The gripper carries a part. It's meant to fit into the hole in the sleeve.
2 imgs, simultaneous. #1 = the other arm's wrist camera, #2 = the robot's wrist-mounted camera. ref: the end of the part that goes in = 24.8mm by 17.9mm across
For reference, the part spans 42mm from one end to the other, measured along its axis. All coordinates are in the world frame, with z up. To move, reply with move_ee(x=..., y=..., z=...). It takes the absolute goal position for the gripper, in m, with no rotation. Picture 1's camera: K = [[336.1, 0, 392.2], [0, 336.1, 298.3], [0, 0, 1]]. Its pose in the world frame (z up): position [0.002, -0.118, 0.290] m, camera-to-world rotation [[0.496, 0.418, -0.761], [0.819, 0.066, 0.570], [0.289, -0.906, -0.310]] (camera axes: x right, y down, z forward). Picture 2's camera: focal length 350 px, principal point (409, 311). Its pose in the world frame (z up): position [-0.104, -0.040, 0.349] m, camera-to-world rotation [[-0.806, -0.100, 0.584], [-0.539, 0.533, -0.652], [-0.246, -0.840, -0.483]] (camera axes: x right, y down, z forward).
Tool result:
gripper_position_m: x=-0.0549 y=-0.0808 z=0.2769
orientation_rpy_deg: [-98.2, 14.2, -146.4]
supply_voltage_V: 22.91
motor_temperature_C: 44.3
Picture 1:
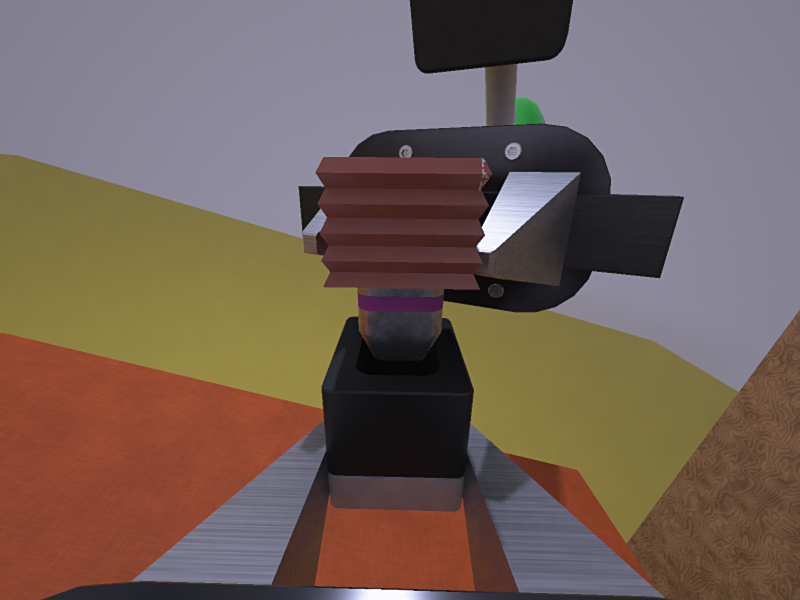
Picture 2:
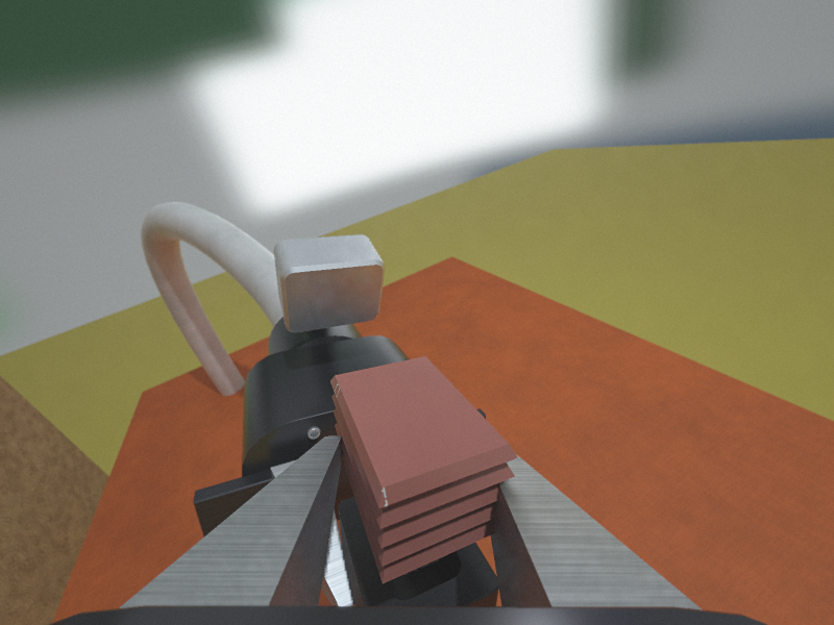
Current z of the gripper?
0.2769

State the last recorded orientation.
[-98.2, 14.2, -146.4]

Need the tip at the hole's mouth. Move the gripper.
move_ee(x=-0.0549, y=-0.0809, z=0.2759)
